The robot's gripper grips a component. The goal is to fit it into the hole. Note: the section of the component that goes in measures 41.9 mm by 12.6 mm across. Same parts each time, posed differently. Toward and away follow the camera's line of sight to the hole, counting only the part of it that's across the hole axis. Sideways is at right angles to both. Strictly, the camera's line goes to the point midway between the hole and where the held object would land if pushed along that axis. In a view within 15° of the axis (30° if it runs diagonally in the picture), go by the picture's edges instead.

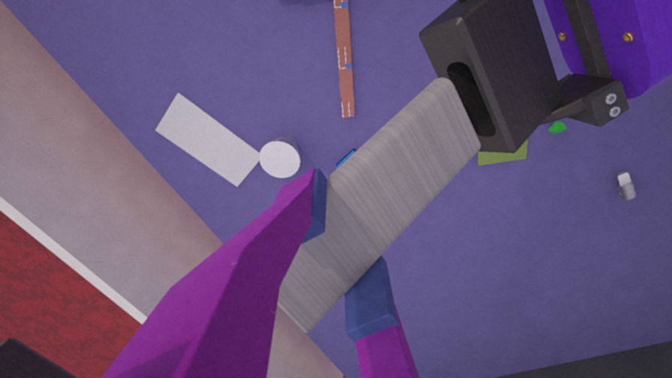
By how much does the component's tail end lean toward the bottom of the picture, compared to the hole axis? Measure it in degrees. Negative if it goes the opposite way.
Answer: 0.0
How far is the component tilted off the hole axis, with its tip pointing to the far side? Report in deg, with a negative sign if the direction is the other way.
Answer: 0.0
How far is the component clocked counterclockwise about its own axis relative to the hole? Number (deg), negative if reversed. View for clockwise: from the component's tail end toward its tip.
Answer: 0.0
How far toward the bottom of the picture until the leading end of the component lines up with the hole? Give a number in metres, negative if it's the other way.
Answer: 0.0000
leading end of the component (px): [458, 115]
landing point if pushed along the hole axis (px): [471, 101]
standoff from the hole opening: 0.0111 m

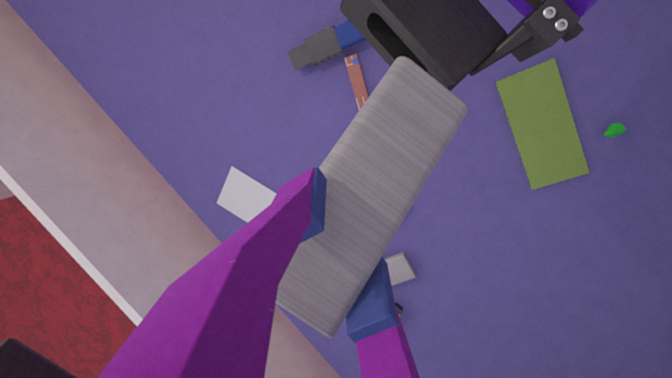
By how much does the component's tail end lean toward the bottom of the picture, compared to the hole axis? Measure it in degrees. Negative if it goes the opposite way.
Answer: 12.4
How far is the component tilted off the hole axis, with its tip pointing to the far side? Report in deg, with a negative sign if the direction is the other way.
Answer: 0.4
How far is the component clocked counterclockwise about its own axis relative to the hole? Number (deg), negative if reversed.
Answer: -1.4
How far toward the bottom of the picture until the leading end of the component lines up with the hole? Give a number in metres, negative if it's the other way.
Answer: -0.0245
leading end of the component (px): [431, 86]
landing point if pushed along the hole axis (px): [441, 77]
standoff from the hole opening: 0.0074 m

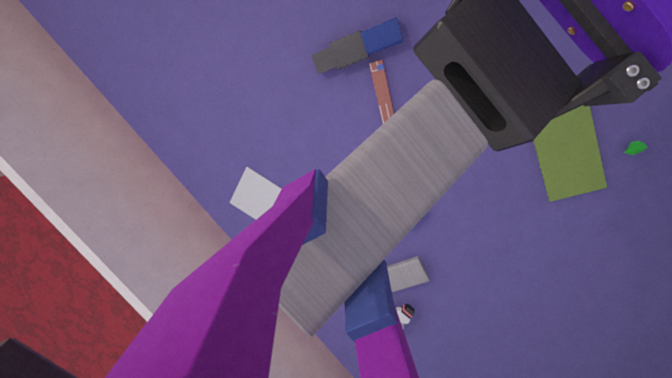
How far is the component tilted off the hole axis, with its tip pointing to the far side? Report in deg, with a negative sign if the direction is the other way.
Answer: 0.6
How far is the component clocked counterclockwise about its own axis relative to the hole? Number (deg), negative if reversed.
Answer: -2.0
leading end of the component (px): [458, 115]
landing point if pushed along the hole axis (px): [477, 95]
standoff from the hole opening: 0.0157 m

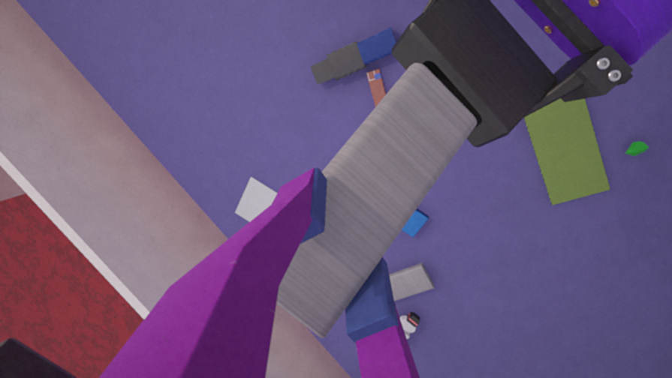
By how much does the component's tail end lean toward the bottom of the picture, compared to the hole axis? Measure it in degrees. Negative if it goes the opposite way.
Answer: 7.7
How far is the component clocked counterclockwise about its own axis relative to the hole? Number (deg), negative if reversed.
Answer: -5.3
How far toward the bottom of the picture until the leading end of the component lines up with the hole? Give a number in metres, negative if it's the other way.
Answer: 0.0021
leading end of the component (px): [443, 95]
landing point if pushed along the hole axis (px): [459, 80]
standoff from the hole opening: 0.0130 m
